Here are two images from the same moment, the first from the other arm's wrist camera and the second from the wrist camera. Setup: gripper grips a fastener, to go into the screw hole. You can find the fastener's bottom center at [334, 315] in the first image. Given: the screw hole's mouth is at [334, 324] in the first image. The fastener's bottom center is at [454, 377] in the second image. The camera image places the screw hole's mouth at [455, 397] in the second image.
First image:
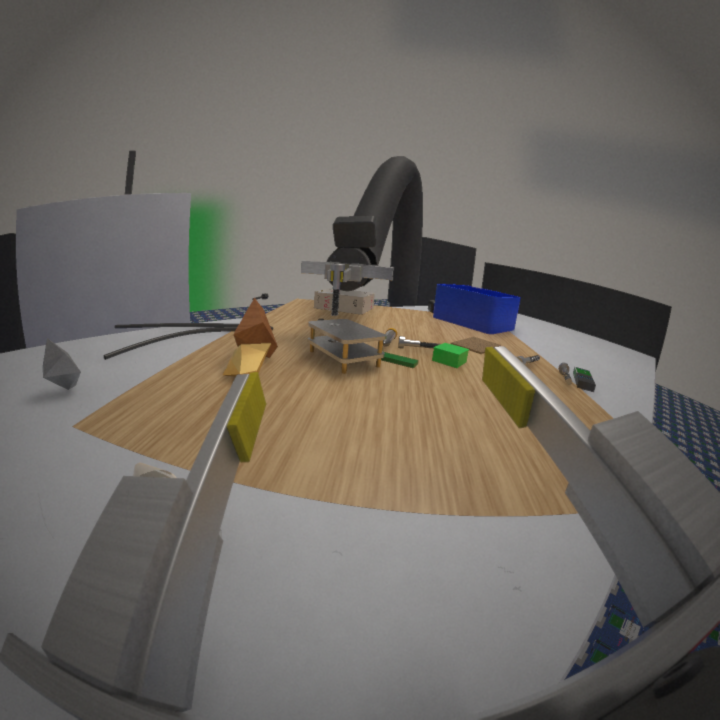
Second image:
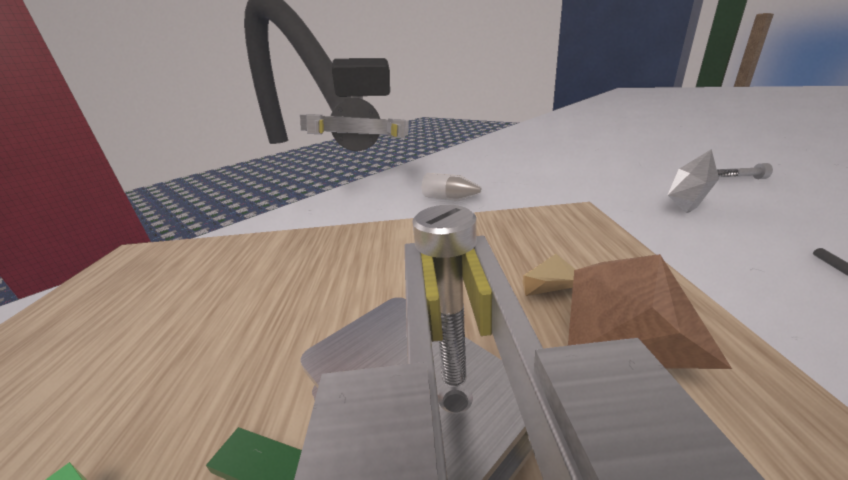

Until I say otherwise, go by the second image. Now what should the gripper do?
It's lined up and straight, so guide it straight in.
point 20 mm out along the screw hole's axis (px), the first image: [335, 306]
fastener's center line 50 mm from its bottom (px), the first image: [337, 269]
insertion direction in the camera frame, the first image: [-0.08, 0.94, 0.33]
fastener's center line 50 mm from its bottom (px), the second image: [445, 236]
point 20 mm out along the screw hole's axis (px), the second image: [452, 353]
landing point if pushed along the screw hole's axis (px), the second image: [455, 398]
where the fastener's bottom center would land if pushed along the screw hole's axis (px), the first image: [334, 324]
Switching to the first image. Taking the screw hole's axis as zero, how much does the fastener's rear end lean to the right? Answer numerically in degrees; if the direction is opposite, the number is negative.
0
